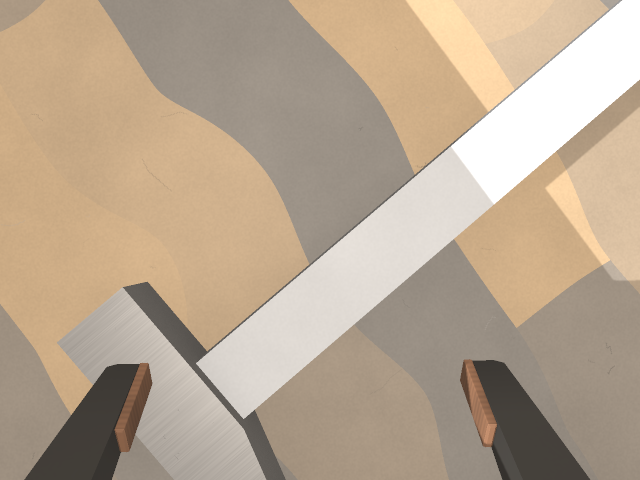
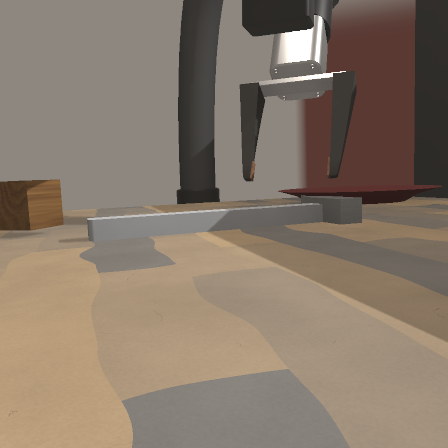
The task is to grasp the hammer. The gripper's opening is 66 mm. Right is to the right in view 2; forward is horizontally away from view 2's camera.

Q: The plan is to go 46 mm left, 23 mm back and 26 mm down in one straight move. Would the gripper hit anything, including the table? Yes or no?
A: No
